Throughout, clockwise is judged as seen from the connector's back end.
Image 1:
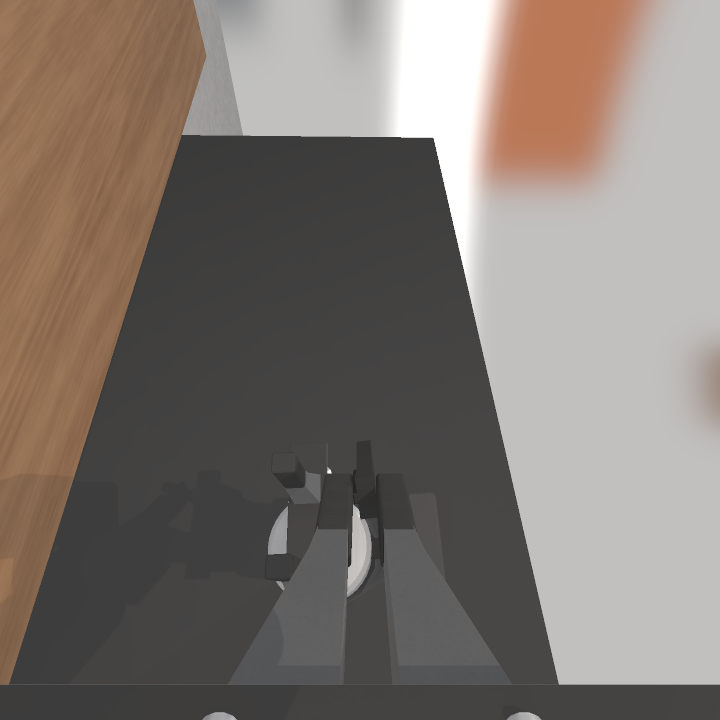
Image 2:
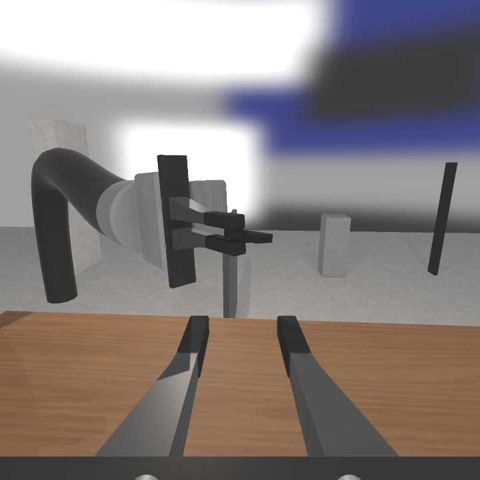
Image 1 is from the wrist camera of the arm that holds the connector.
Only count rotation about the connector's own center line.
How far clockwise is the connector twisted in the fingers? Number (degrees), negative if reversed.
-7
